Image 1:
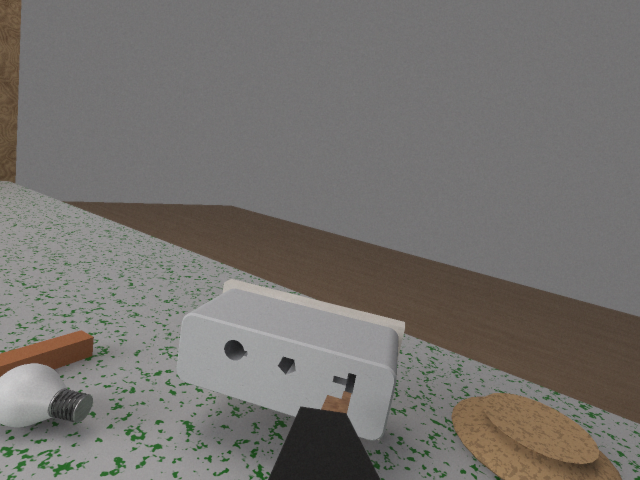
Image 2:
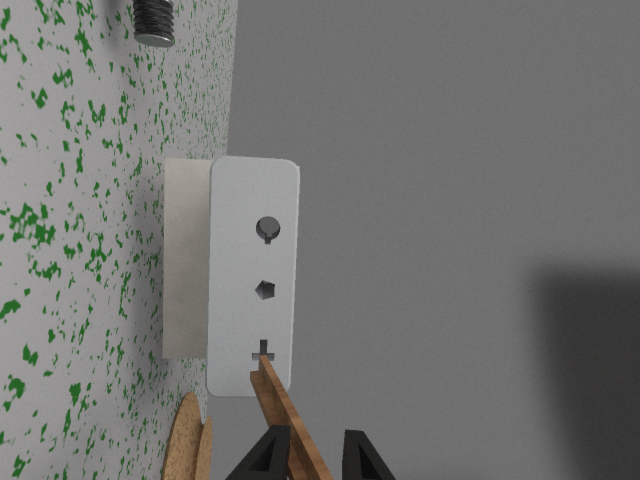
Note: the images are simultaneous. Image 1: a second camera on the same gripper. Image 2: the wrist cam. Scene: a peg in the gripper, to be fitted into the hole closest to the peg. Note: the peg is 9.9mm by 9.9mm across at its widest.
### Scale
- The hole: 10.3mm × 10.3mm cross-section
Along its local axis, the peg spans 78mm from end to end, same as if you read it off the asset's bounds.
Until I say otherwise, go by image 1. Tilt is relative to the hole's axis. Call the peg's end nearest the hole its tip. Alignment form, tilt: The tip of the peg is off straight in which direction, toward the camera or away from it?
The tip is off straight by 15° away from the camera.

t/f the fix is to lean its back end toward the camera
false

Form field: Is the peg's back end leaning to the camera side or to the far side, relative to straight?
The back end leans 15° to the camera side.
